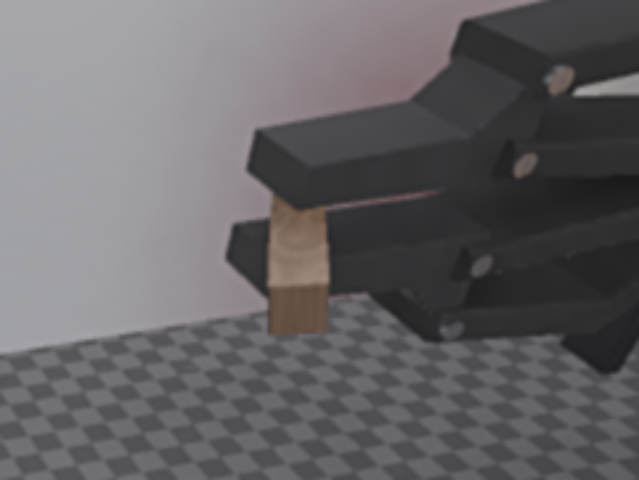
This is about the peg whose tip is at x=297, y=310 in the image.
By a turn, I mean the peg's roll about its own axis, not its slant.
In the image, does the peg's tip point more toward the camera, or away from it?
toward

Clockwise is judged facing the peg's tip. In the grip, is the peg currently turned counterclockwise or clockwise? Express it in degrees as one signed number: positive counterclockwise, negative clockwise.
+13

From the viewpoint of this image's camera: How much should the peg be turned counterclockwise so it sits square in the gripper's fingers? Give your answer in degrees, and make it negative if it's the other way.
-13

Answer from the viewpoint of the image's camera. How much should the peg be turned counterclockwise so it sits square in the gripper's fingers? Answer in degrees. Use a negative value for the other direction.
-13

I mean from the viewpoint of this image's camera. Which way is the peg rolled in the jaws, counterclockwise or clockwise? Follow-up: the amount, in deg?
13° counterclockwise
